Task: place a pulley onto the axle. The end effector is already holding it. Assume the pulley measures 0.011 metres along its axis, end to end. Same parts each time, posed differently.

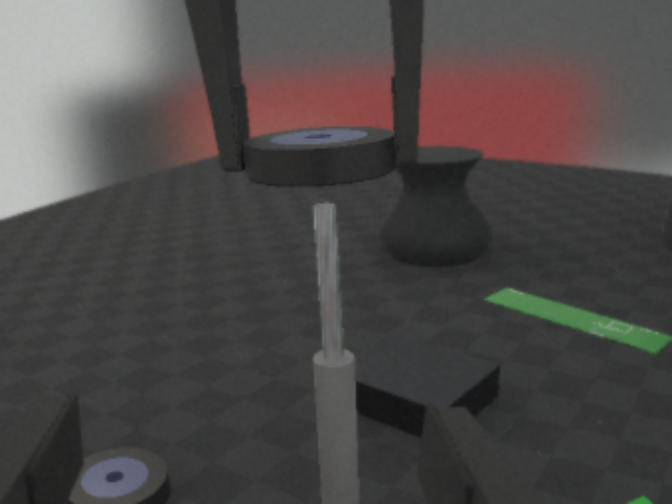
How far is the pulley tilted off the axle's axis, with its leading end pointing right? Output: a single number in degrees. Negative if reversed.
0
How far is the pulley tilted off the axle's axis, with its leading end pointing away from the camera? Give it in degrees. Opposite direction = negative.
0
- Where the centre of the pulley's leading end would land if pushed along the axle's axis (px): (323, 205)
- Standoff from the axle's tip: 10.8 mm

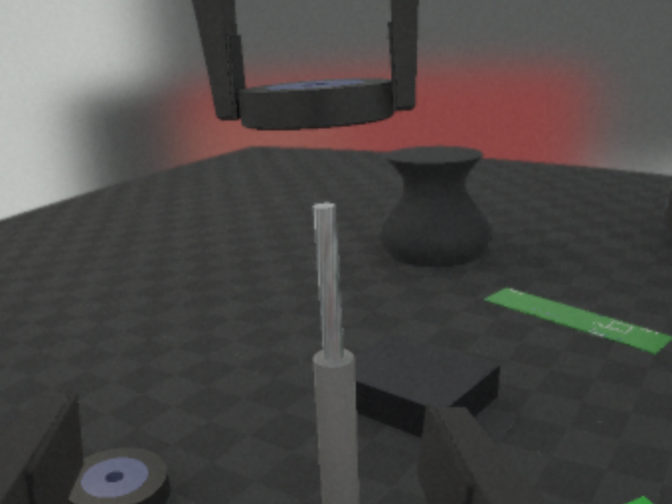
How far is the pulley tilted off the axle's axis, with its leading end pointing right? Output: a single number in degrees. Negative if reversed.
0
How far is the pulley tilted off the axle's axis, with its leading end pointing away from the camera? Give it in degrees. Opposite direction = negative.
0
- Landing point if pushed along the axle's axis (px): (324, 205)
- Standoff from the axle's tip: 26.8 mm
